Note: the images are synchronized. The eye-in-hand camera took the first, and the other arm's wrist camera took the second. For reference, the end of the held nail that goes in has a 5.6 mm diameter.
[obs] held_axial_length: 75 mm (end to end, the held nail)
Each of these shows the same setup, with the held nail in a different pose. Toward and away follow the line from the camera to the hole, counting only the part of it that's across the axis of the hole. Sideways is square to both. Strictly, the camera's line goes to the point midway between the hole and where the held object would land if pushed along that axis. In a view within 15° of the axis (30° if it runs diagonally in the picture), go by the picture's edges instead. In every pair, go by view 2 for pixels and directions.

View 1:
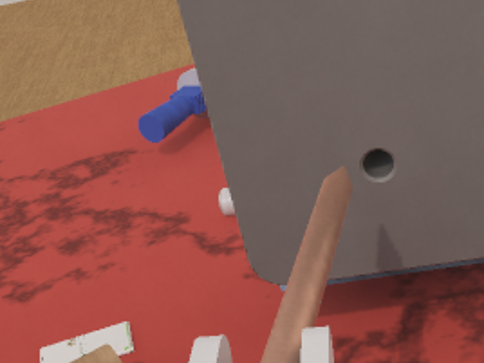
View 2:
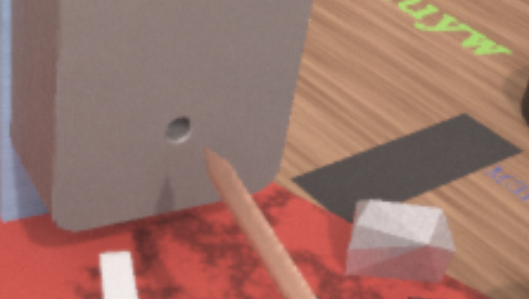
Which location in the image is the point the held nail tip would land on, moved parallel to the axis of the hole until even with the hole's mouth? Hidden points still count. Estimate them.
[165, 98]

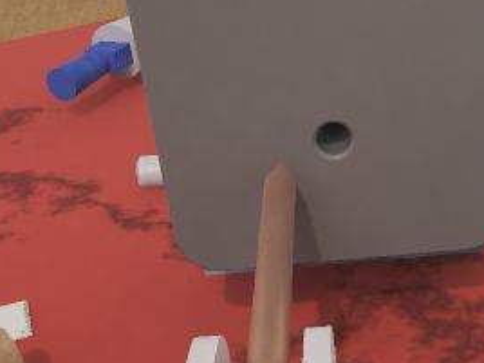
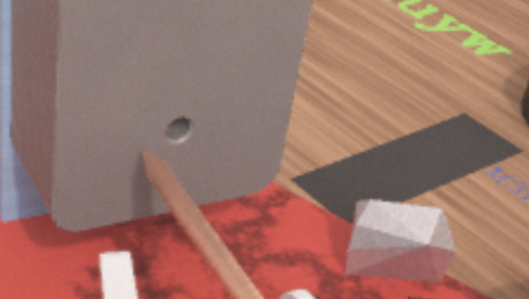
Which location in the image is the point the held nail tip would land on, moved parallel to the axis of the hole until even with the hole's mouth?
[140, 148]

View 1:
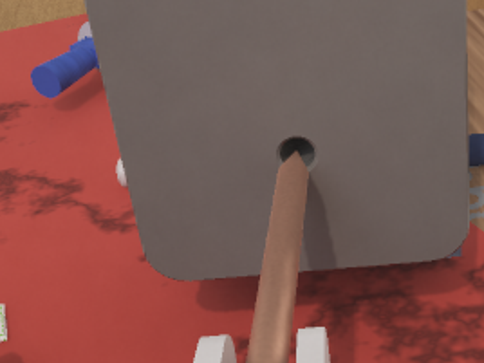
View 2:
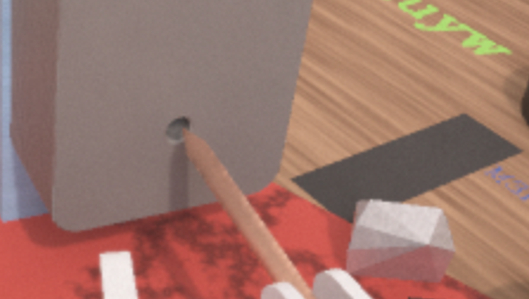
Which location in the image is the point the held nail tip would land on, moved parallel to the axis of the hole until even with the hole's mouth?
[180, 125]

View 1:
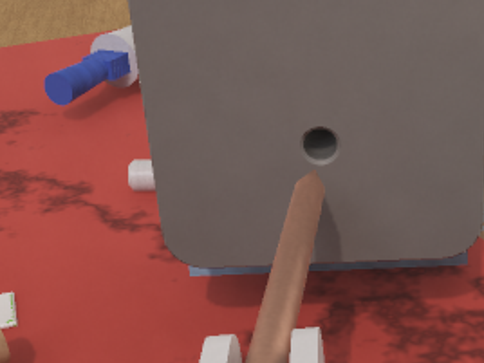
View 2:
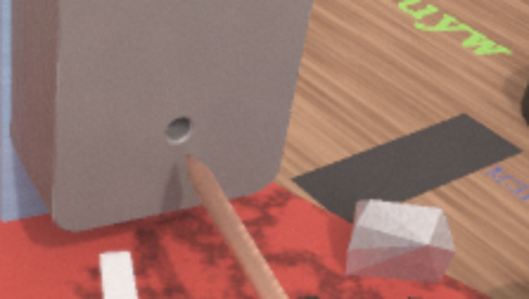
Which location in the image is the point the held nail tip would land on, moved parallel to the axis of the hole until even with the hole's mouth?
[174, 137]

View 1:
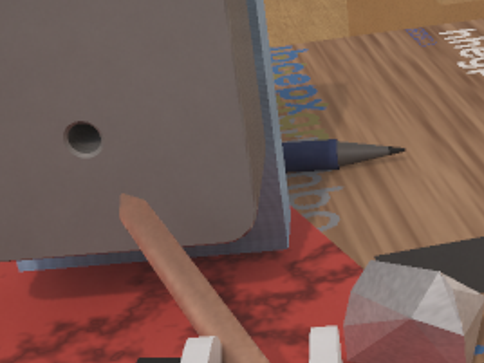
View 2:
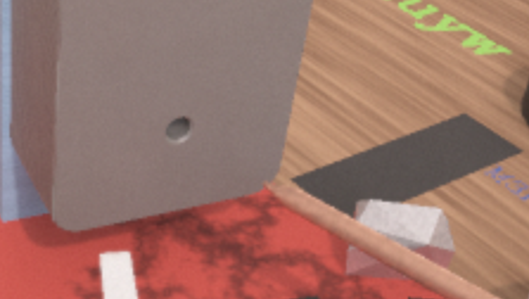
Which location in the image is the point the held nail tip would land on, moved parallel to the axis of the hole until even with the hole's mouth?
[220, 130]

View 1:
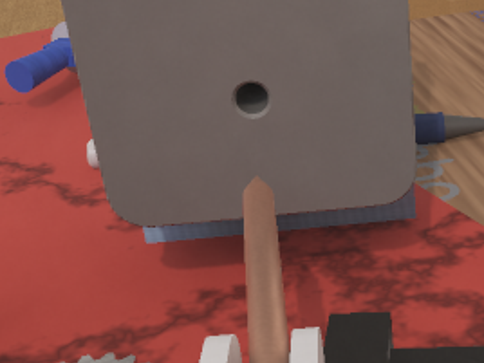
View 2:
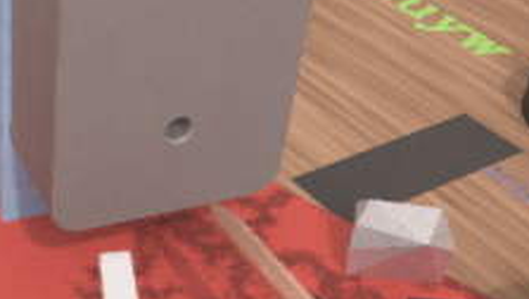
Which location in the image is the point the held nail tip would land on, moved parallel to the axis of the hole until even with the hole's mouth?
[177, 158]
